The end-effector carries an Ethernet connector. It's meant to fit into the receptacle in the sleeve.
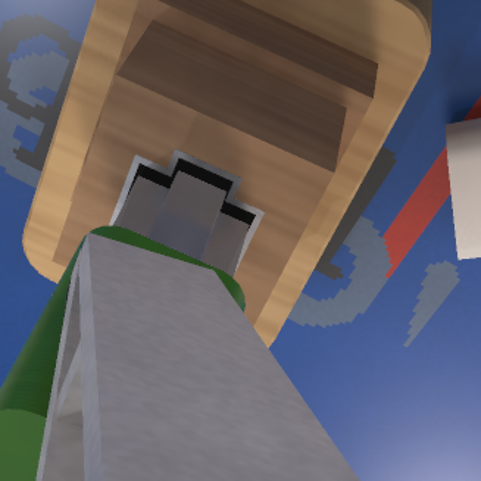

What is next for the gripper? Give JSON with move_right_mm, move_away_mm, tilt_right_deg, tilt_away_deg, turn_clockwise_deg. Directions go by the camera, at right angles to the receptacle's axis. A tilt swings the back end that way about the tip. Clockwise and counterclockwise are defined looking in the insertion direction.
{"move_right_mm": -0.1, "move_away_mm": -0.1, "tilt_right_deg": 0, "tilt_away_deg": 0, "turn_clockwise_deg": 0}
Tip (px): [182, 227]
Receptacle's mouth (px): [184, 219]
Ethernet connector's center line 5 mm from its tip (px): [172, 251]
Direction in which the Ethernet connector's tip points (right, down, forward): [0.21, -0.62, 0.75]
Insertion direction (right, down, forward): [0.21, -0.62, 0.75]
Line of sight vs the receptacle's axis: 29 degrees
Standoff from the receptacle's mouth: 0.14 cm
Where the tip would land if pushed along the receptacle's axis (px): [185, 220]
